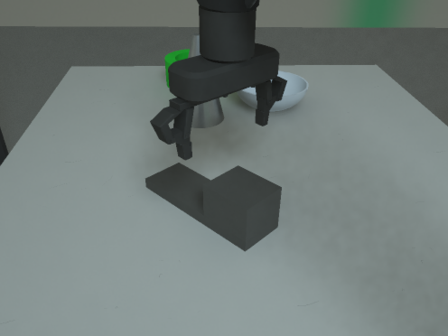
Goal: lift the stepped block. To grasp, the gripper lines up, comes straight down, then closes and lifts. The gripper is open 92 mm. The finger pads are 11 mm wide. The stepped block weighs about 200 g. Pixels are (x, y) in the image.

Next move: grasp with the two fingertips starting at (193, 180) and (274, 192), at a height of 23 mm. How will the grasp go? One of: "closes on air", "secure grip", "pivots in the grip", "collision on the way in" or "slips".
slips
